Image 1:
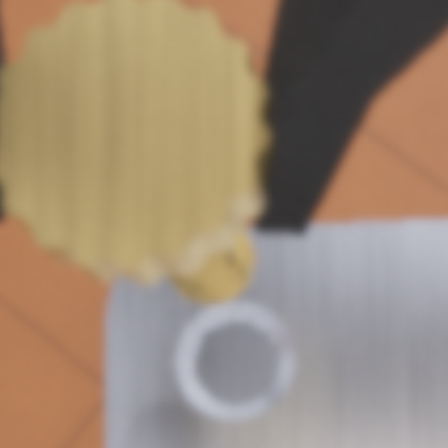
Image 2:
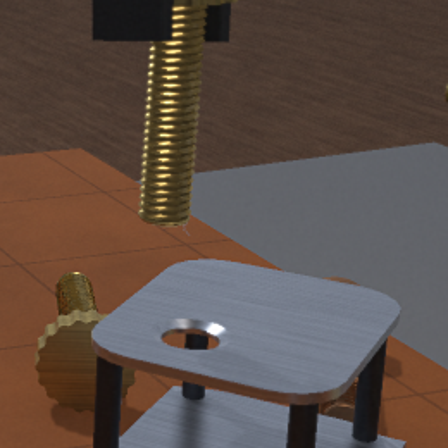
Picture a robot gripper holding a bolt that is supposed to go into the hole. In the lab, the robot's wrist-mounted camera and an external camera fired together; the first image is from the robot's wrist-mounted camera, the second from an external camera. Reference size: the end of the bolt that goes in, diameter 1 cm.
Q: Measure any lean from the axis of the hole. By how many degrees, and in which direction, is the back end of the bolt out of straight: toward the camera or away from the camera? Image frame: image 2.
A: 1.5°, toward the camera

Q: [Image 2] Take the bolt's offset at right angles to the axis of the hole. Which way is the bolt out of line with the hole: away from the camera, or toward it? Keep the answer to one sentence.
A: It is out of line away from the camera.

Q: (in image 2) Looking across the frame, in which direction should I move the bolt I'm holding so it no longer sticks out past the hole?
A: To the right.

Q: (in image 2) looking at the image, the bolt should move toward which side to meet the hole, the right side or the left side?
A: the right side

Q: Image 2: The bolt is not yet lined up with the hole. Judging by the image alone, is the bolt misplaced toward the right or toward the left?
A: Toward the left
